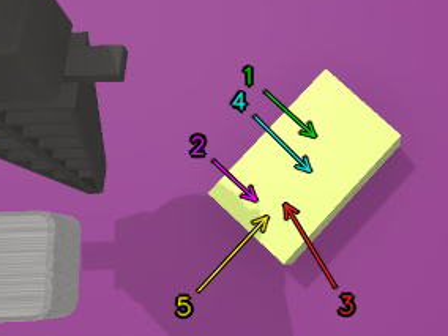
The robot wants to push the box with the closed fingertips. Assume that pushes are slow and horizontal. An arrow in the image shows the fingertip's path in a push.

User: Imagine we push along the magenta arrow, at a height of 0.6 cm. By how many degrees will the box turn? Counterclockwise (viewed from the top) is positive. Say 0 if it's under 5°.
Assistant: 21
